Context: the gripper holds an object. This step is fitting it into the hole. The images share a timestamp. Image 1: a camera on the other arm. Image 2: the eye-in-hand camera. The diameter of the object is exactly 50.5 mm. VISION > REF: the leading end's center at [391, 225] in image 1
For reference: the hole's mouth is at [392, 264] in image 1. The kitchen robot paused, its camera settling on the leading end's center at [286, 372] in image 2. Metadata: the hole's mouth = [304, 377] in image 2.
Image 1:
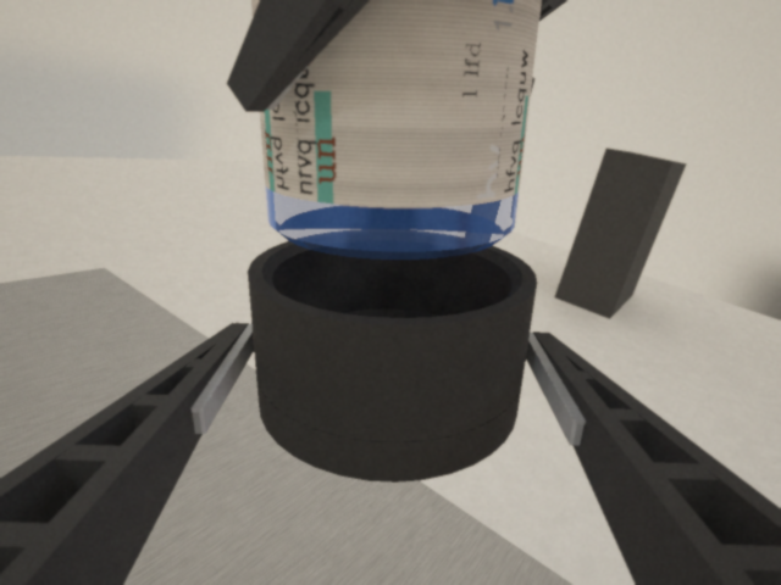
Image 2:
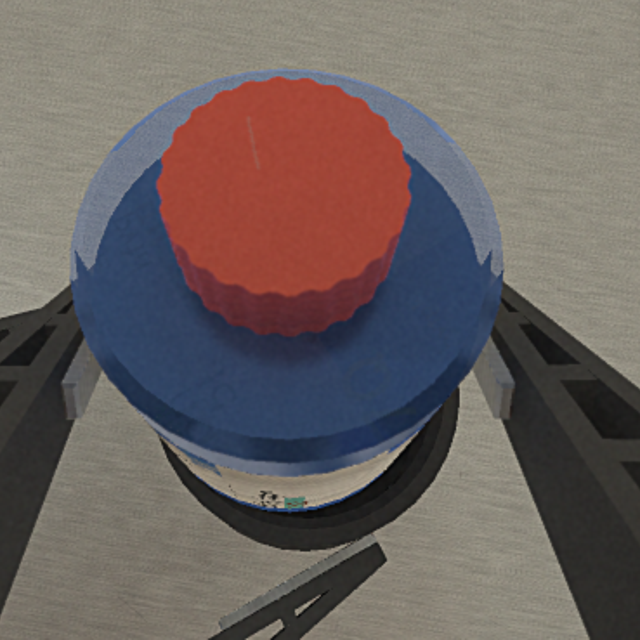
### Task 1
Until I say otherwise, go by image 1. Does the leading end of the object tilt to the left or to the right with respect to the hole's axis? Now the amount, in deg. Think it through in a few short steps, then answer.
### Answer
Leading end at [391, 225]
30 mm back along its center line: [394, 70]
If it were straight, that would be at [396, 70]
The difference has a component of 1.4 px to the left
At about 5.31 px/mm, that's 1.4 / 5.31 = 0.3 mm
Its back end leans asin(0.3 / 30) = 1° that way, so its leading end points to the right
So: right, 1 degree
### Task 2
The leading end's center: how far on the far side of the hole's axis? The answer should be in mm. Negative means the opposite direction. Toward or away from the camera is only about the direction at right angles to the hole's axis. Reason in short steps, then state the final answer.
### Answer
Image 1: leading end at [391, 225], hole at [392, 264]
Image 2: leading end at [286, 372], hole at [304, 377]
Let g be the gap along the axis, d the offset away from image 1's camera, and s the offset to the right in image 1
s ≈ -0.5 mm
In image 1 it looks 8.2 mm out along the axis: 0.95 g + 0.32 d = 8.2
In image 2 it looks -3.5 mm across the axis (right is positive): 0.83 d + 0.55 s = -3.5
Solving: g = 9.9 mm, d = -3.9 mm
So: -3.9
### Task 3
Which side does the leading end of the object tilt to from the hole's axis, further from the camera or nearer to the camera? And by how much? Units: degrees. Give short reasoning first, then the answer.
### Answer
If it were straight, the object would be seen about 76° from end-on
It's seen about 76° from end-on
Its back end leans 76 - 76 = 0°
So: 0 degrees
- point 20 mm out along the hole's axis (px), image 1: [395, 174]
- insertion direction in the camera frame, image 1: [-0.03, 0.93, 0.37]
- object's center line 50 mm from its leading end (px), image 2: [284, 269]
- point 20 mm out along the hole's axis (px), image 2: [306, 350]
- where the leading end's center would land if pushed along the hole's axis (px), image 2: [286, 384]
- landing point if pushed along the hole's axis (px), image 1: [390, 270]
